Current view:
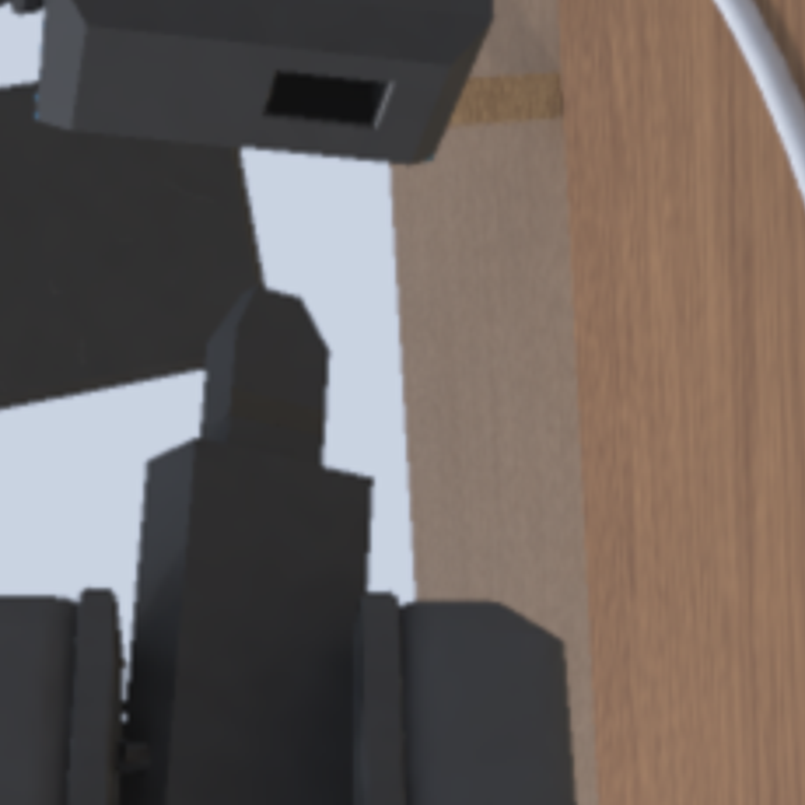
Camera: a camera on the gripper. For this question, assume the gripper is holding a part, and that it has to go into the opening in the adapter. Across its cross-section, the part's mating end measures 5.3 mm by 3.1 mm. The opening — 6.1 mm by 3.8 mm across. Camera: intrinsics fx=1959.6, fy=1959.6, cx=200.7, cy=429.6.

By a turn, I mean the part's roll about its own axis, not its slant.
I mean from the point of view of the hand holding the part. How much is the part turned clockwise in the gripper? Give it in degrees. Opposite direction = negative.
29
